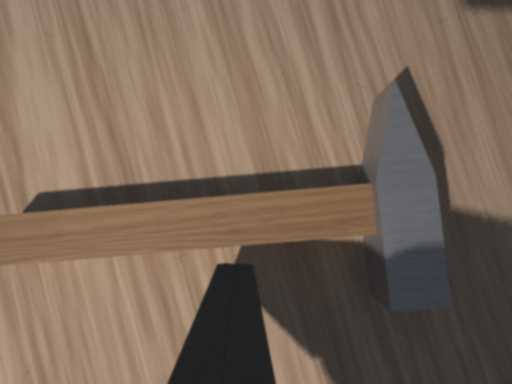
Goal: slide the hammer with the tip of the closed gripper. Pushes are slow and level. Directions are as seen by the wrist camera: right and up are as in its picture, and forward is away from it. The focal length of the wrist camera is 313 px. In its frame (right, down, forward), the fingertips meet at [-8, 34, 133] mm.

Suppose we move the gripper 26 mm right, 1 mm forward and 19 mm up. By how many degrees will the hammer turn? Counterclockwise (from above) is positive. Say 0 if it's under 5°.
-12

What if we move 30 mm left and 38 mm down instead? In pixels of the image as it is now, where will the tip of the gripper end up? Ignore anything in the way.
[164, 362]

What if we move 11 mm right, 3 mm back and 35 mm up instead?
[261, 190]
